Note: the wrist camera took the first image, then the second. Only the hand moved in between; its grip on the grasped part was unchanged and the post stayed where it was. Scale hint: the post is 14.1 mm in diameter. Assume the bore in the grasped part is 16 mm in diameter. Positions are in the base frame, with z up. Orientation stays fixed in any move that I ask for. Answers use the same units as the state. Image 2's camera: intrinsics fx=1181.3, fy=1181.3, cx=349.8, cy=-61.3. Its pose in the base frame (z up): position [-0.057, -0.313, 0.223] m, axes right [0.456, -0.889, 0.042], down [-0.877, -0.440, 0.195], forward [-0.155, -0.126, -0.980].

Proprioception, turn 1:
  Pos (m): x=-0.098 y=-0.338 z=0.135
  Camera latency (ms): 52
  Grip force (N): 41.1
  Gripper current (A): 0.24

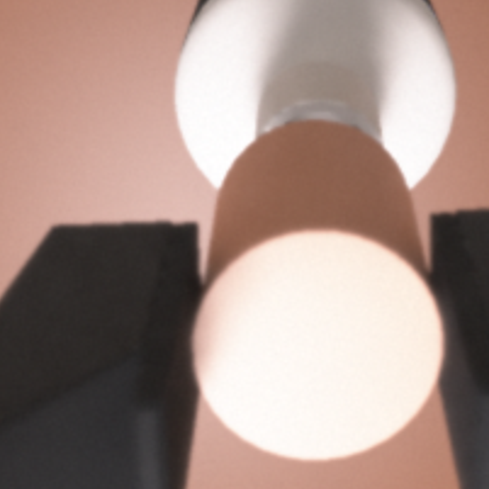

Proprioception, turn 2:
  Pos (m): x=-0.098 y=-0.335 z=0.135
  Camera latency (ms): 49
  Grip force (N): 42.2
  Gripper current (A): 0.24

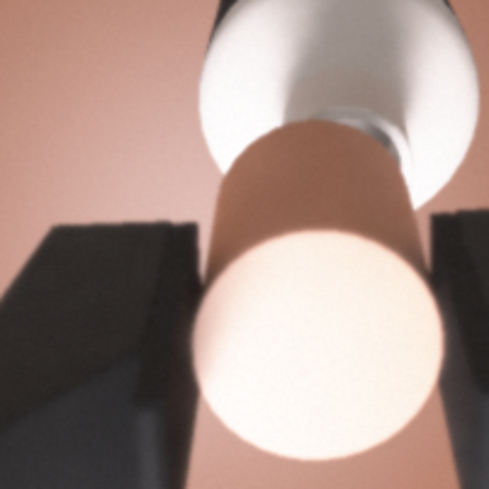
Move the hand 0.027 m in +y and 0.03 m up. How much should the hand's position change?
x=0.000 y=0.027 z=0.030

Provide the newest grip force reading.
42.2 N

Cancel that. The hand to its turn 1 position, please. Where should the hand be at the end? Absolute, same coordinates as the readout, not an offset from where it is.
x=-0.098 y=-0.338 z=0.135
